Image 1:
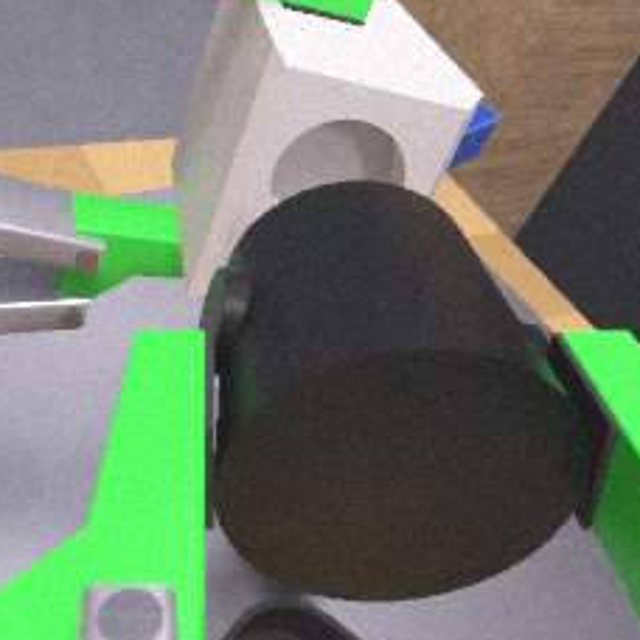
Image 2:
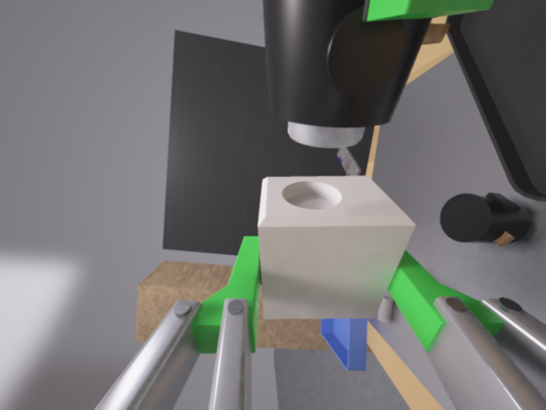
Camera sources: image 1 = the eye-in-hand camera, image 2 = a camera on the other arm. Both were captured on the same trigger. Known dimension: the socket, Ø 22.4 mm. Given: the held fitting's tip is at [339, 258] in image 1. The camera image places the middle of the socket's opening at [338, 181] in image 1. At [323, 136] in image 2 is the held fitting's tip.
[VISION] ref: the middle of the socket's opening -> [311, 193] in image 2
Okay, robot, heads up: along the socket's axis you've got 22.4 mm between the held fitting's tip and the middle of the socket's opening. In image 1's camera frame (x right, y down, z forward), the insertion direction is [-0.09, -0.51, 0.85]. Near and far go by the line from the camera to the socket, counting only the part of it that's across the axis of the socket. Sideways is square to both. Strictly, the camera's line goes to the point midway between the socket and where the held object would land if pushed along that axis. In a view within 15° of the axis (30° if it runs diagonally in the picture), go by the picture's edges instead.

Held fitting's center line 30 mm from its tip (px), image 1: [381, 417]
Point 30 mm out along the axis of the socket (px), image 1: [389, 291]
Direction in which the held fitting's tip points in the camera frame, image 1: [-0.02, -0.52, 0.85]
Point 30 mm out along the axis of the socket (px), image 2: [319, 106]
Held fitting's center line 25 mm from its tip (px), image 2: [340, 26]
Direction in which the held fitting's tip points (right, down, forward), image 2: [-0.01, 0.81, 0.58]
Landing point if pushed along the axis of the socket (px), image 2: [316, 200]
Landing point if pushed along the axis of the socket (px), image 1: [308, 180]
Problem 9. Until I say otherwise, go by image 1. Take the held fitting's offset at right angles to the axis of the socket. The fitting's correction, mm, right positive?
4.5 mm
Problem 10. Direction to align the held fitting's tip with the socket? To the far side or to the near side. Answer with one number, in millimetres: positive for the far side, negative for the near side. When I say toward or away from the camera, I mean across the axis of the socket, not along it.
2.4
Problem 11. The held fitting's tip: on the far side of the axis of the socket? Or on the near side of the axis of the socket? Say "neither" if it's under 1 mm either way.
Near side
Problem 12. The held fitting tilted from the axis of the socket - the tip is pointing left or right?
Right
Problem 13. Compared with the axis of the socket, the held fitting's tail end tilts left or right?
Left
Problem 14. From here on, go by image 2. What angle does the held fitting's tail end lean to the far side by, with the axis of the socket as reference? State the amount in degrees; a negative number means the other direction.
-4
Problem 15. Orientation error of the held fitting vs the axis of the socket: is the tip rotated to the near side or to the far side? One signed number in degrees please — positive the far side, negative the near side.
4
